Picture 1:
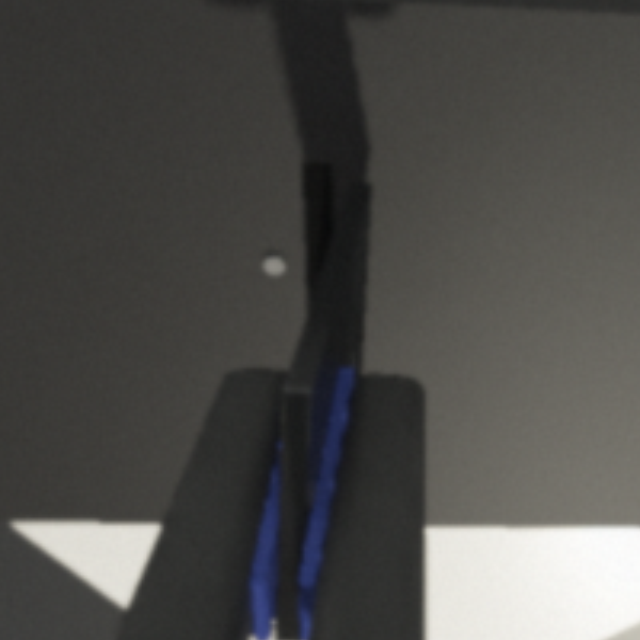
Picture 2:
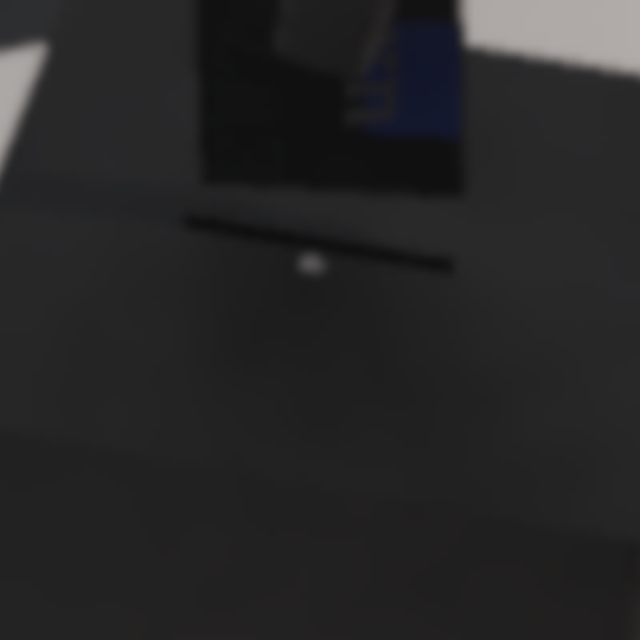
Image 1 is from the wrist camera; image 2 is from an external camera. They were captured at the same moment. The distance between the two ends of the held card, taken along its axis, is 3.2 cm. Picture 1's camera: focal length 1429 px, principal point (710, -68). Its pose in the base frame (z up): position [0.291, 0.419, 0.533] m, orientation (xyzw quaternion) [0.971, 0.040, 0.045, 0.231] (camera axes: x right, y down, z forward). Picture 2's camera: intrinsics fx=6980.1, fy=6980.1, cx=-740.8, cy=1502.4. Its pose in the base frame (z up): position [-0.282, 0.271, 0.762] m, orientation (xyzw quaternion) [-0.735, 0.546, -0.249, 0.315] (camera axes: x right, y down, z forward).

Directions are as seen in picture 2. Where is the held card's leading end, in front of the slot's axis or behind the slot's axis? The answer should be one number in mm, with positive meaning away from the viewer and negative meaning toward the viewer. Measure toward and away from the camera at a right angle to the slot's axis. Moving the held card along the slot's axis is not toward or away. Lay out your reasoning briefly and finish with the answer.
Picture 2: leading end at (333, 187), slot at (319, 241)
Picture 1: leading end at (356, 291), slot at (320, 265)
Let g be the gap along the axis, d the offset away from picture 2's camera, and s the offset to the right in picture 2
s ≈ 0.5 mm
In picture 2 it looks 5.0 mm out along the axis: 0.85 g + 0.53 d = 5.0
In picture 1 it looks 4.0 mm across the axis (right is positive): 0.95 d + 0.31 s = 4.0
Solving: g = 3.4 mm, d = 4.0 mm
=> 4.0
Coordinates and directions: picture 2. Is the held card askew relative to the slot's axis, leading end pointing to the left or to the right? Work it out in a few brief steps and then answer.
Leading end at (333, 187)
10 mm back along its center line: (331, 89)
If it were straight, that would be at (347, 91)
The difference has a component of 16.5 px to the left
At about 11.2 px/mm, that's 16.5 / 11.2 = 1.5 mm
Its rear end leans asin(1.5 / 10) = 9° that way, so its leading end points to the right
=> right
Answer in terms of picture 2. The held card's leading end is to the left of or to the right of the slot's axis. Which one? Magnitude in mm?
0.5 mm right
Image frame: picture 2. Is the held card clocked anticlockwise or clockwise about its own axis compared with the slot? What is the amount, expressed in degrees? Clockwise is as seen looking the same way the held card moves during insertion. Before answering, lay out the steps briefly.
Across its leading end, its midline runs from (203, 179) to (465, 194)
Matched to the slot, that would run from (202, 181) to (465, 192)
So it's rolled about 2° clockwise
=> 2° clockwise
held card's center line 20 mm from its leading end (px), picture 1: (319, 422)
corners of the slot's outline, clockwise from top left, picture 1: (303, 163), (331, 164), (335, 359), (309, 358)
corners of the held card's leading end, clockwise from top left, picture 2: (206, 173), (467, 188), (462, 200), (201, 185)
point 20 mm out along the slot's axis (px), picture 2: (347, 48)
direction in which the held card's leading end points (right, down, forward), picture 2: [0.12, 0.76, 0.64]
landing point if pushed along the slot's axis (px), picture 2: (328, 219)
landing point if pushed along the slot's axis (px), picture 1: (361, 267)
